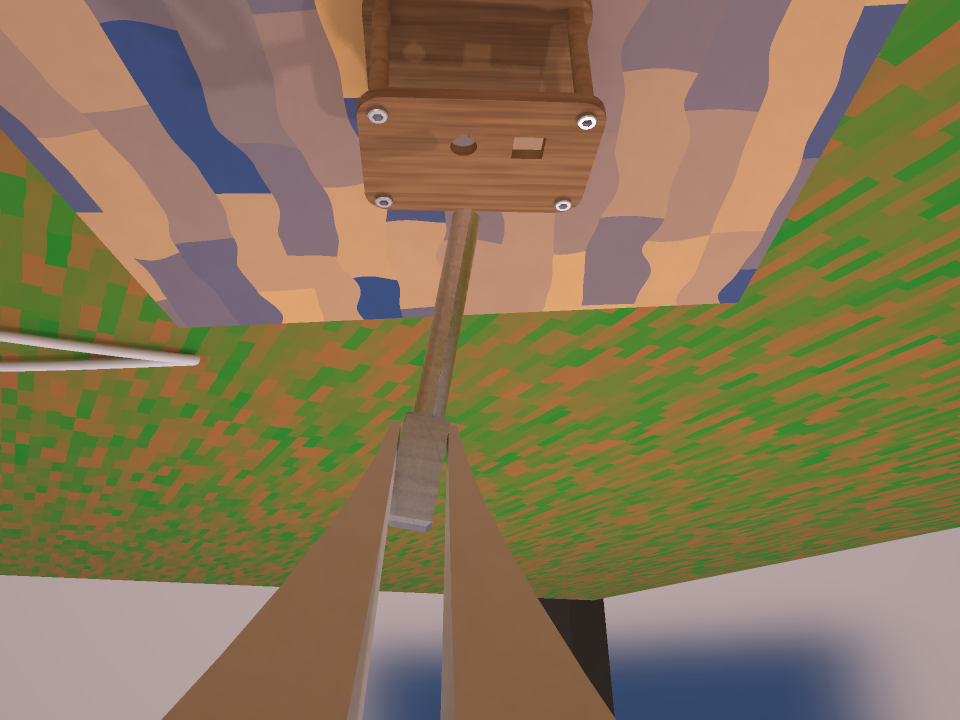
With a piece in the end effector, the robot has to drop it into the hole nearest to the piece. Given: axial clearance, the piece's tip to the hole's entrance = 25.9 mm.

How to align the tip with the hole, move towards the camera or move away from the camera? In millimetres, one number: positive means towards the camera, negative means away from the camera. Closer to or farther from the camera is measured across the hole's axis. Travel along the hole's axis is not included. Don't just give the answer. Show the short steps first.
Tip at [466, 217], hole at [463, 146]
Gap along the axis ≈ 25.9 mm
Pushed straight in, it lands at [464, 136]
Its miss has a component of 10.7 px towards the camera
Scale that way ≈ 2.55 px/mm
Offset = 10.7 / 2.55 = 4.2 mm
=> -4.2
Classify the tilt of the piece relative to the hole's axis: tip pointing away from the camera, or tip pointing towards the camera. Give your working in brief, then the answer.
If it were straight, the piece would be seen about 55° from end-on
It's seen about 58° from end-on
Its back end leans 58 - 55 = 3° away from the camera, so its tip points towards the camera
=> Towards
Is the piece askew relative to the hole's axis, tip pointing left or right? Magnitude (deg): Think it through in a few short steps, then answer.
Tip at [466, 217]
50 mm back along its center line: [430, 404]
If it were straight, that would be at [471, 404]
The difference has a component of 41.1 px left
At about 4.47 px/mm, that's 41.1 / 4.47 = 9.2 mm
Its back end leans asin(9.2 / 50) = 11° that way, so its tip points right
=> 11 degrees right
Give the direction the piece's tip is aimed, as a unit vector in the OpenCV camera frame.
[0.15, -0.91, 0.37]
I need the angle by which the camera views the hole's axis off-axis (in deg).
50
